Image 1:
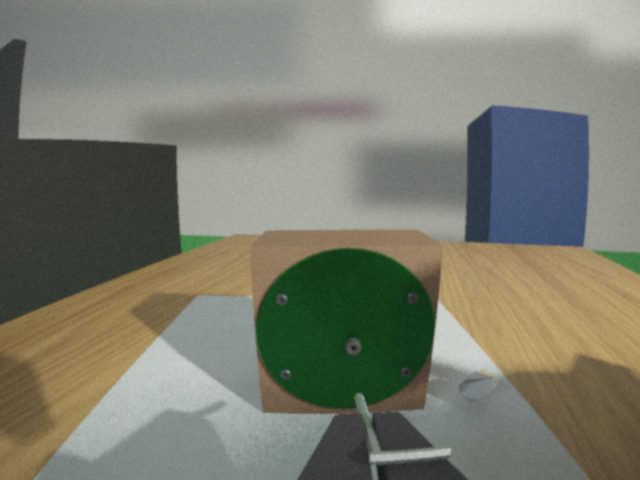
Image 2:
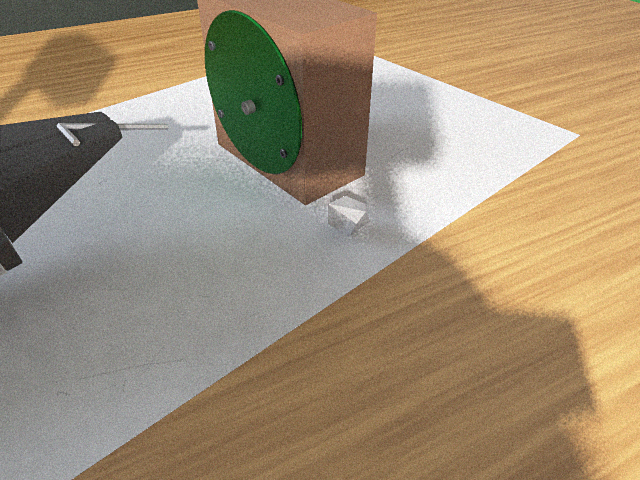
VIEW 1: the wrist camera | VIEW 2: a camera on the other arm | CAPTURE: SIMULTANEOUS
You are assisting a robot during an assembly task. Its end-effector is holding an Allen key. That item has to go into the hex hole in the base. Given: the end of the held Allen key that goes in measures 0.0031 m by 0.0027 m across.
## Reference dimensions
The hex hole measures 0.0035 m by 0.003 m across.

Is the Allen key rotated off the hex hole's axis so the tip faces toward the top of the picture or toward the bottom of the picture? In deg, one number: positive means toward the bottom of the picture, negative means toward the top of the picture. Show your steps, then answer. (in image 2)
Tip at [167, 126]
50 mm back along its center line: [60, 127]
If it were straight, that would be at [67, 161]
The difference has a component of 34.5 px toward the top of the picture
At about 2.42 px/mm, that's 34.5 / 2.42 = 14.3 mm
Its back end leans asin(14.3 / 50) = 17° that way, so its tip points toward the bottom of the picture
Final answer: +17

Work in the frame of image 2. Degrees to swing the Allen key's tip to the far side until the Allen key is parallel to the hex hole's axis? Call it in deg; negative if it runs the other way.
-9

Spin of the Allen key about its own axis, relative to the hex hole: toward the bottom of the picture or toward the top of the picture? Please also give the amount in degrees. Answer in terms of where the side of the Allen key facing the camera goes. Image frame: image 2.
Unclear from this view: probably between 5° up and 35° down. I'd look again from closer, or from another side.
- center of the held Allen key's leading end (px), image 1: [358, 396]
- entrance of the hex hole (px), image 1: [353, 348]
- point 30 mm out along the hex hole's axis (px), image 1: [359, 383]
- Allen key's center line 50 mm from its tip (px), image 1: [376, 459]
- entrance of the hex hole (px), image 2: [244, 108]
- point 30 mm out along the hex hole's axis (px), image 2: [196, 125]
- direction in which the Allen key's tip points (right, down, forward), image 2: [0.72, -0.16, 0.68]
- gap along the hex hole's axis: 44.9 mm
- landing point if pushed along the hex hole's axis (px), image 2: [242, 100]
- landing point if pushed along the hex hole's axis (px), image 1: [350, 341]
